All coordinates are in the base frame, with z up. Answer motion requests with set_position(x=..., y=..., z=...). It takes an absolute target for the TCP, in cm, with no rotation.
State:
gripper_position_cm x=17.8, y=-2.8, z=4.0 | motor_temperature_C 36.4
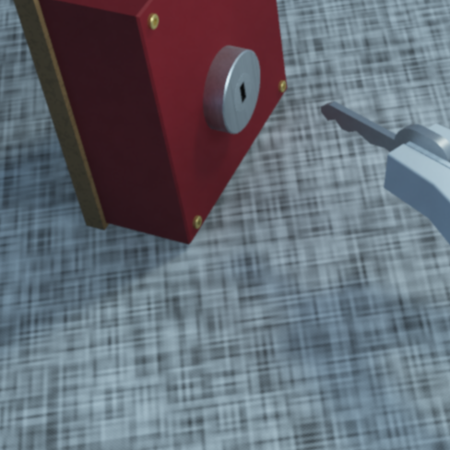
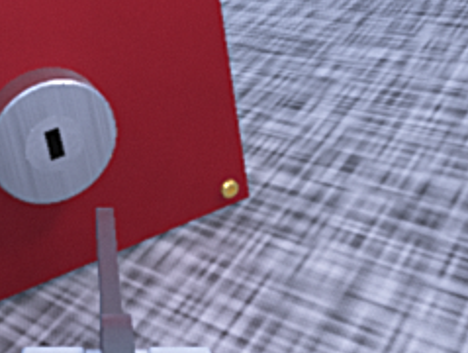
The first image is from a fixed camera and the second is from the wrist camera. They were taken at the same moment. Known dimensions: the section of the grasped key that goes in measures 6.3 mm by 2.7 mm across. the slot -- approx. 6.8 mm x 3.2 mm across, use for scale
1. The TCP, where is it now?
x=17.8, y=-2.8, z=4.0
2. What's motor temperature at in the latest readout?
36.4 C
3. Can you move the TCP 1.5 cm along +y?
set_position(x=17.8, y=-1.3, z=4.0)
